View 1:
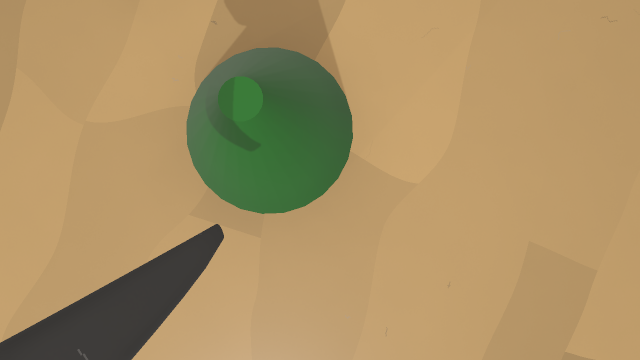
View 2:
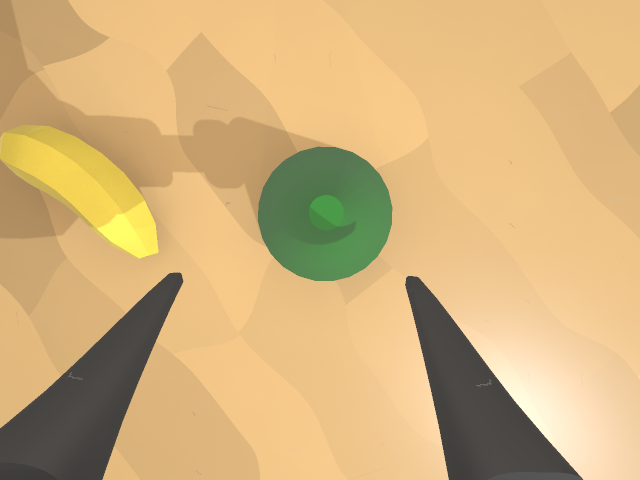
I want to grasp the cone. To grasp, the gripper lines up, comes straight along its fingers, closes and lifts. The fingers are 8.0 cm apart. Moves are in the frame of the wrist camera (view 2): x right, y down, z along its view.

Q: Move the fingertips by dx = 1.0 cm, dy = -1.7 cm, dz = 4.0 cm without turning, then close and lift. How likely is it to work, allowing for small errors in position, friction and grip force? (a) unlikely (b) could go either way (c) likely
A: a

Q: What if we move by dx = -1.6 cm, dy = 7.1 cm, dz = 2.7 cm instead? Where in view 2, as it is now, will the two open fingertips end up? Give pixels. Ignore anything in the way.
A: (167, 438) and (354, 441)

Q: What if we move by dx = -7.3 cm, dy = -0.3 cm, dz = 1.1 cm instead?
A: (3, 268) and (210, 271)

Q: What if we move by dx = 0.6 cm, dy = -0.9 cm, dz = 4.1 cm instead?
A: (225, 249) and (398, 252)

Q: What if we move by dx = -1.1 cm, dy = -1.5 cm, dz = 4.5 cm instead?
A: (191, 236) and (361, 238)
